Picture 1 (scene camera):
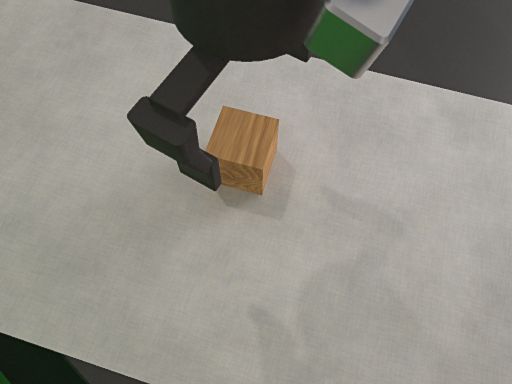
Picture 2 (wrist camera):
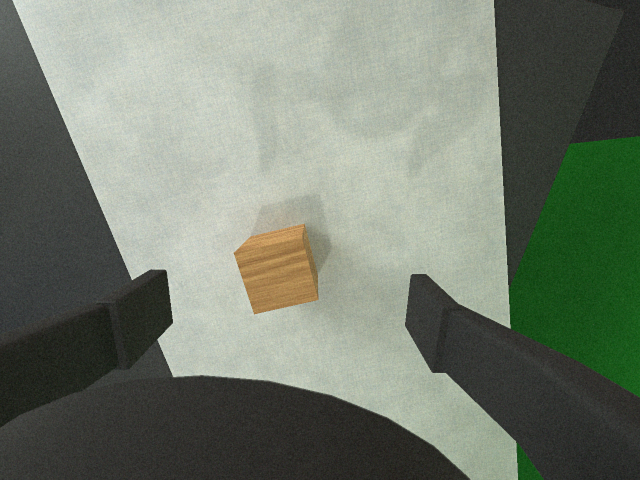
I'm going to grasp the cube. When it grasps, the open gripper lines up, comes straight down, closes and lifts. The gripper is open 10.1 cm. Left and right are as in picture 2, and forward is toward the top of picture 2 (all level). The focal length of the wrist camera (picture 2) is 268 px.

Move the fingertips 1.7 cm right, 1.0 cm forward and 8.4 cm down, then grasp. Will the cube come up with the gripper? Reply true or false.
false

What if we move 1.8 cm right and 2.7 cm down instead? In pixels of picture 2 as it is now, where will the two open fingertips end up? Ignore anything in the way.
(233, 273) and (424, 276)

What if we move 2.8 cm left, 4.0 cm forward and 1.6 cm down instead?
(113, 199) and (340, 204)

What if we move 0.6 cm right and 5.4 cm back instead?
(199, 401) and (411, 403)

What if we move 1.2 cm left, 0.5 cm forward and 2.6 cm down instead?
(172, 264) and (368, 268)
